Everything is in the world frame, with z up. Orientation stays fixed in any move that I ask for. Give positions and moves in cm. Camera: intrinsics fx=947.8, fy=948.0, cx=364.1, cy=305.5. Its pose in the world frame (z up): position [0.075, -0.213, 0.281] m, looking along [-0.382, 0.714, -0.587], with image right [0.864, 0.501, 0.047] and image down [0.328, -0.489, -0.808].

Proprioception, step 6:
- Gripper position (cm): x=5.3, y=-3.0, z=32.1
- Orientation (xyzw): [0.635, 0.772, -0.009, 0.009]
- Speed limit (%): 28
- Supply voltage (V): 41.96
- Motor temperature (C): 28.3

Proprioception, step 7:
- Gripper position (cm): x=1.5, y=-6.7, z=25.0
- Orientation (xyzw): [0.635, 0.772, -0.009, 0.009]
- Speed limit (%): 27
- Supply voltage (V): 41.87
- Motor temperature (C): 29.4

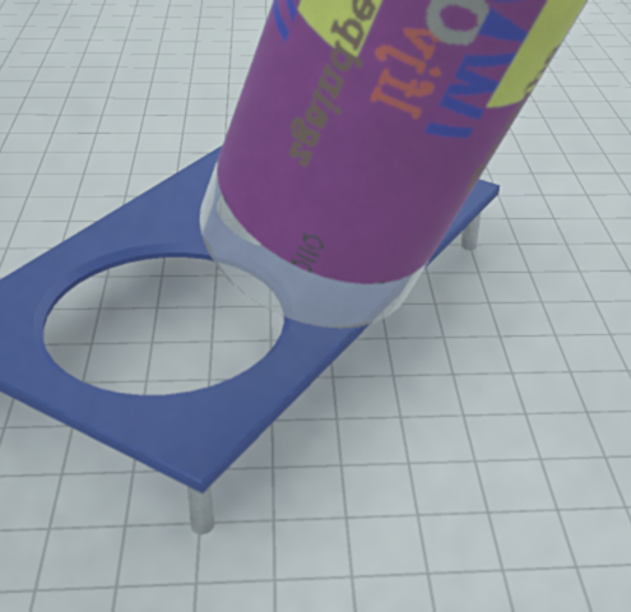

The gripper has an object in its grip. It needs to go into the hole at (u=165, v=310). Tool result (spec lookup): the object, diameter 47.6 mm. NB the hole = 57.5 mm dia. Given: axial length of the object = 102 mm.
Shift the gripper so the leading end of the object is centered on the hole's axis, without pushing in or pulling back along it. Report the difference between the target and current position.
x=-3.7, y=-0.6, z=0.0
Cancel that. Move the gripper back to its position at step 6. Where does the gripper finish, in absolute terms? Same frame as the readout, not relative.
x=5.3, y=-3.0, z=32.1
